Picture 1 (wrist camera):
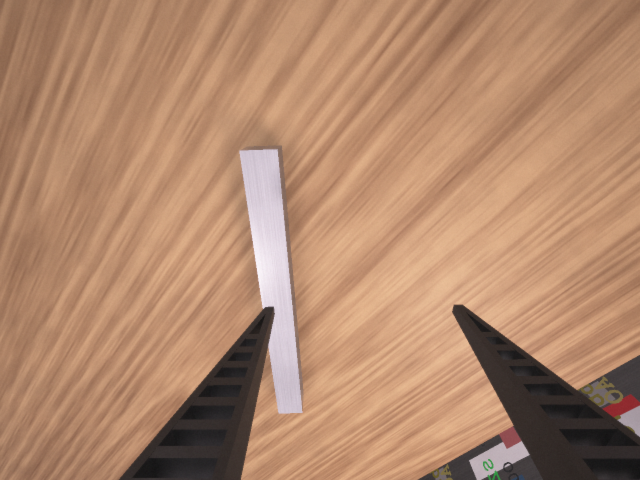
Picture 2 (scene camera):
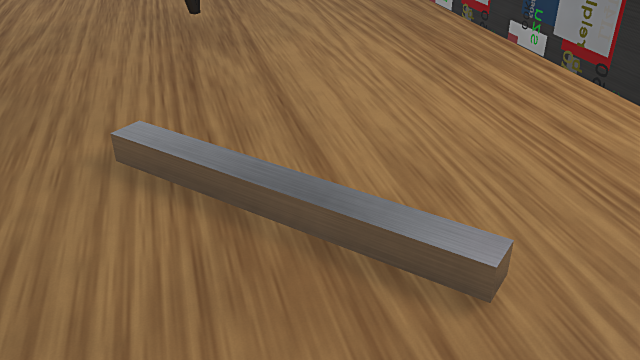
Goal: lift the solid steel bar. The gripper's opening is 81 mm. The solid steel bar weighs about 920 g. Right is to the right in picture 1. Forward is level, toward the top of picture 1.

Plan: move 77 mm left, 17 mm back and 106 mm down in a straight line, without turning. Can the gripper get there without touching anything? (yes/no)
no
